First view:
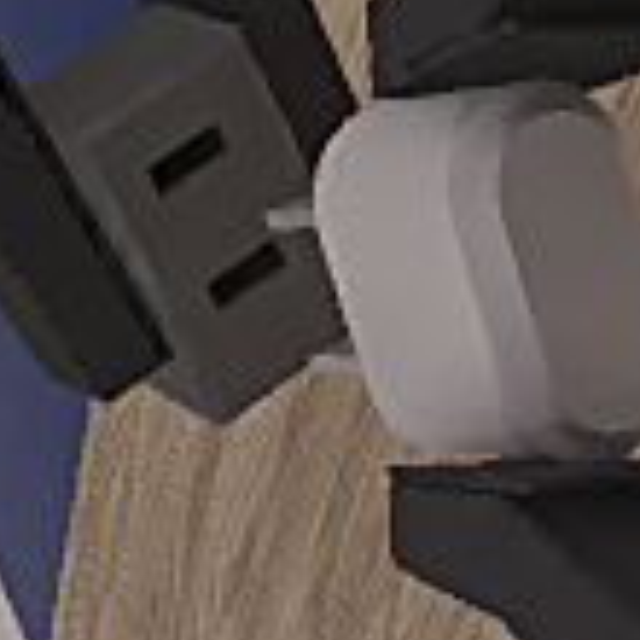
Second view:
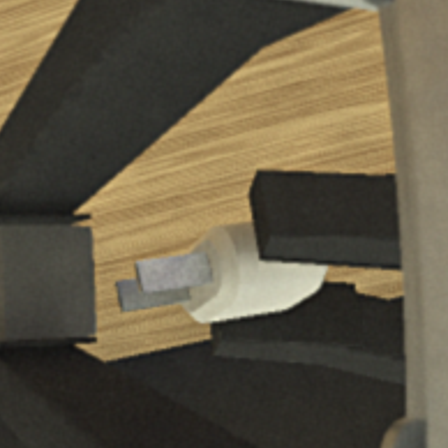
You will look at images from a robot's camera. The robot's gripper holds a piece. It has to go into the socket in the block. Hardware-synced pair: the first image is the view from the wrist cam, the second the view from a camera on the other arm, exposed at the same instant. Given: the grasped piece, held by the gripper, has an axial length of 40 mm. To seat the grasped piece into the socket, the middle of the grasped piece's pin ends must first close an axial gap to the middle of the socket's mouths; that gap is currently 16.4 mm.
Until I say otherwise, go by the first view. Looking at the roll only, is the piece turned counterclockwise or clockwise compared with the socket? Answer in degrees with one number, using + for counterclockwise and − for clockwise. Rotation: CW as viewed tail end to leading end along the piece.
-15

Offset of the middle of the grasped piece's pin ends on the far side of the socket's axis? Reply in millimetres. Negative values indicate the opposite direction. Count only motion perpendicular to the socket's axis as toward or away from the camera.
2

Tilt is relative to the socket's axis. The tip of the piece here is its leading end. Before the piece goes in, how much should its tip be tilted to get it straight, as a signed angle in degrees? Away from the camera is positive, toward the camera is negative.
-6°

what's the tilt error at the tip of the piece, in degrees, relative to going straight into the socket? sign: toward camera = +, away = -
-6°

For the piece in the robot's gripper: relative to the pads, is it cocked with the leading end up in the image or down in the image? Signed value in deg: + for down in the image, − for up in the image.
-2

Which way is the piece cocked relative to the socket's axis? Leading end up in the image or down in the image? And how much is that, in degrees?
Down, 12°

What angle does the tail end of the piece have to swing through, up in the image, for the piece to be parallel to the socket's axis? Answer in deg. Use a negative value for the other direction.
-12

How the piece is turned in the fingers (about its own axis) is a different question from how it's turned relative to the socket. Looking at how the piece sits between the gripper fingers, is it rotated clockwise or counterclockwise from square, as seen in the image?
Counterclockwise

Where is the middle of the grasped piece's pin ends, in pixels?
(319, 280)

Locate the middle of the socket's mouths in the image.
(217, 217)

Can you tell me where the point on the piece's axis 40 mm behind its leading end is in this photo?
(588, 272)

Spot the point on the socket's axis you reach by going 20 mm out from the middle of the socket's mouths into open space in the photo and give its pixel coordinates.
(327, 265)

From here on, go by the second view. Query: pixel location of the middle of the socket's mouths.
(60, 289)

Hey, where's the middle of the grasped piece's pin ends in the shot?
(127, 287)

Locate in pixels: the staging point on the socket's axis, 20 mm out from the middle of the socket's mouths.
(149, 287)

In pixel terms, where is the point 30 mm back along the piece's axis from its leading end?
(259, 268)

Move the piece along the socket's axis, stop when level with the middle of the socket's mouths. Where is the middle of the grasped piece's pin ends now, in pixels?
(53, 289)

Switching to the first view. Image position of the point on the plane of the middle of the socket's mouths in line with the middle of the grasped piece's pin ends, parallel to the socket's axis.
(230, 240)
